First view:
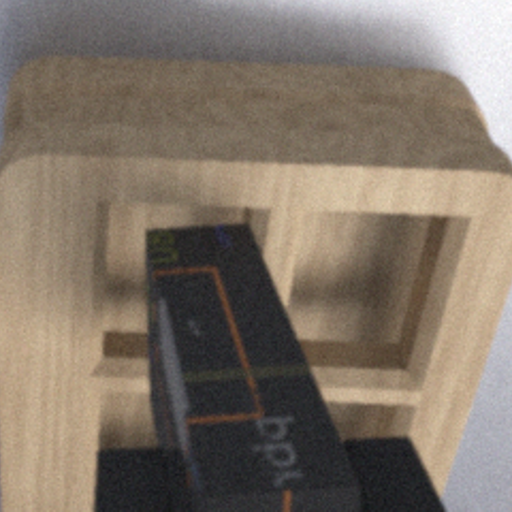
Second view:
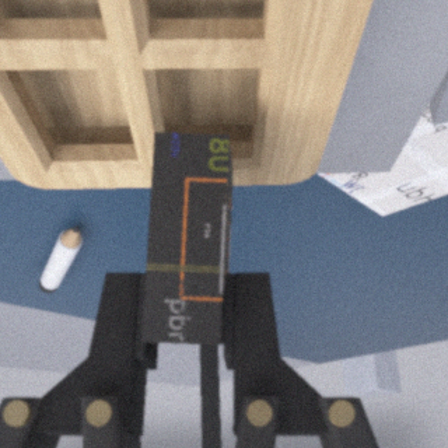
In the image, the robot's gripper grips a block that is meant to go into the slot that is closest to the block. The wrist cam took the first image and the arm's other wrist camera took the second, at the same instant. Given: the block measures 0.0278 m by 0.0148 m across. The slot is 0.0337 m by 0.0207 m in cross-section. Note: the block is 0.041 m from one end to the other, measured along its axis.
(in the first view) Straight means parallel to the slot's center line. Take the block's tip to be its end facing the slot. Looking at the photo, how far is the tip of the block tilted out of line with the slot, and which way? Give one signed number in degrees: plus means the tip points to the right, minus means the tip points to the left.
-6°
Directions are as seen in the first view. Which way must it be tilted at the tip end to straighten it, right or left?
right
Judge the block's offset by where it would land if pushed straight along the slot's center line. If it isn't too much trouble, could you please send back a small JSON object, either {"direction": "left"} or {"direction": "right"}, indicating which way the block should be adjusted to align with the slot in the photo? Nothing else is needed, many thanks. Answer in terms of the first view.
{"direction": "left"}
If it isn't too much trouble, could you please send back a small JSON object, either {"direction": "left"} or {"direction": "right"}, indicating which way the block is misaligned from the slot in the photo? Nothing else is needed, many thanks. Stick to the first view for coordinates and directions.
{"direction": "right"}
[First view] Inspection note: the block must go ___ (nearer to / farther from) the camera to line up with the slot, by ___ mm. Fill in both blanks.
Farther from, 3.0 mm
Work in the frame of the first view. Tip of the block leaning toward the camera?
No
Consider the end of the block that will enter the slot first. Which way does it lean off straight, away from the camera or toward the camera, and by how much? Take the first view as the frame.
Away from the camera, 13°
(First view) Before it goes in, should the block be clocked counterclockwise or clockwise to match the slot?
clockwise
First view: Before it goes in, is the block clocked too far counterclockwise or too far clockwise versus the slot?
counterclockwise
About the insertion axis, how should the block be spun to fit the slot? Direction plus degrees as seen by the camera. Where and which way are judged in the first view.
CW 3°
